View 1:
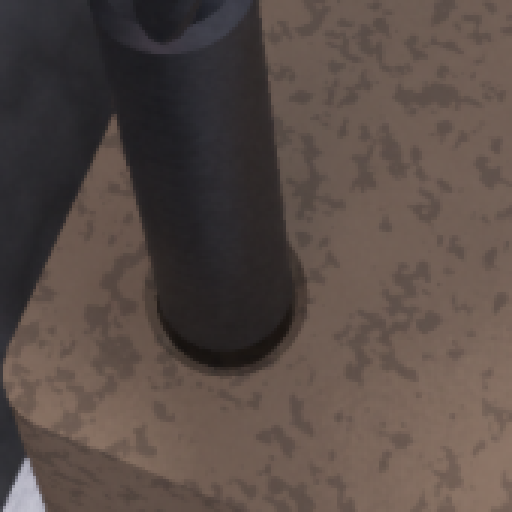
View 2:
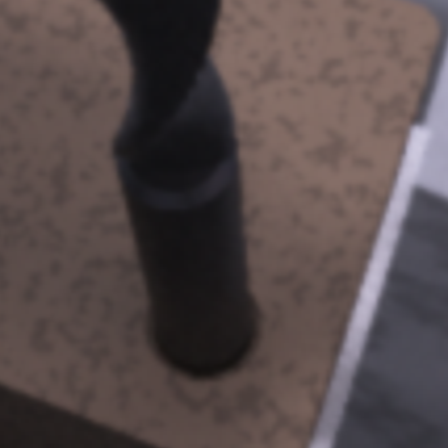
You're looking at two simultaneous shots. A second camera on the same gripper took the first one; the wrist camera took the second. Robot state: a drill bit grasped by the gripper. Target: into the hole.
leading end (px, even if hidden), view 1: (226, 291)
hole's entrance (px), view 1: (225, 292)
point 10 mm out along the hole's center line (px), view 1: (223, 246)
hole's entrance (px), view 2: (203, 324)
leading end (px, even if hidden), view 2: (204, 321)
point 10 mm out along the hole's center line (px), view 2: (205, 288)
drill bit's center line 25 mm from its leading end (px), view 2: (190, 238)
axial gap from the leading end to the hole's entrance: 0.0006 m
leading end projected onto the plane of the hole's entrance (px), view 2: (204, 323)
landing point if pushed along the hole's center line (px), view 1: (226, 293)
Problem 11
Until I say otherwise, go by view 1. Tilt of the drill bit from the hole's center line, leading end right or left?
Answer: right
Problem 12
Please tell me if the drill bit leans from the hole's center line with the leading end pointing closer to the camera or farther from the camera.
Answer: closer
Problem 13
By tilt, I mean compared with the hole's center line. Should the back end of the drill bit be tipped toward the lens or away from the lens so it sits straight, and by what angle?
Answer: Toward the lens, 5°
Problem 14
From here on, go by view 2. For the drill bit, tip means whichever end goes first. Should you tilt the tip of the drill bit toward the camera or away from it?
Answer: toward
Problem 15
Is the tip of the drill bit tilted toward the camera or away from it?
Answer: away
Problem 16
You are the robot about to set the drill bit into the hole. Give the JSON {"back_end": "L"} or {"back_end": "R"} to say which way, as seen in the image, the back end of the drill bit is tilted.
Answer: {"back_end": "L"}
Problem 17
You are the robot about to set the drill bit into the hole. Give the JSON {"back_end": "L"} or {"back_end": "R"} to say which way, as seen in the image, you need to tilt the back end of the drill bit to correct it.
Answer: {"back_end": "R"}
